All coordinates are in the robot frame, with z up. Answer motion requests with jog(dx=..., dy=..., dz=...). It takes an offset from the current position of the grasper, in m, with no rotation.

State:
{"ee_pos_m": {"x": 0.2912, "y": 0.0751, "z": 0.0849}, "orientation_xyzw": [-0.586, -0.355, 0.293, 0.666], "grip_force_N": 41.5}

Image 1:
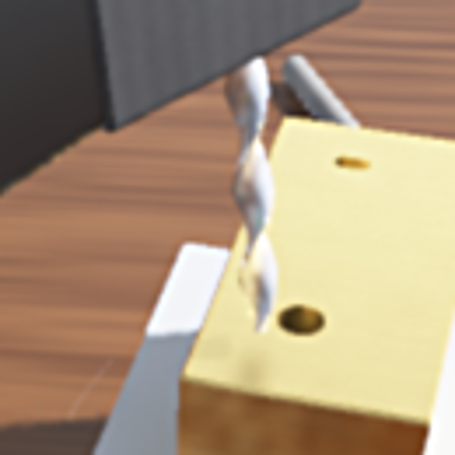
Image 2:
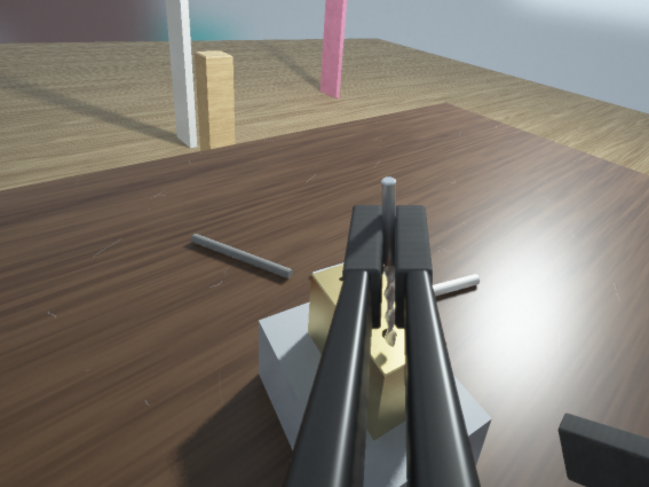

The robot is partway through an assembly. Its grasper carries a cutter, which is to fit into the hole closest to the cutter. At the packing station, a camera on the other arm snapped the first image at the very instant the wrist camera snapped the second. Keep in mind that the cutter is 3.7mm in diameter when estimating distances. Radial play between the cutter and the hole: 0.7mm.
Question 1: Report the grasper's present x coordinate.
0.2912 m

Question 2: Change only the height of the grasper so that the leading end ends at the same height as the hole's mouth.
jog(dx=0.0000, dy=0.0000, dz=-0.0025)

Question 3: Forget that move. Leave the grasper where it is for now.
jog(dx=0.0000, dy=0.0000, dz=0.0000)
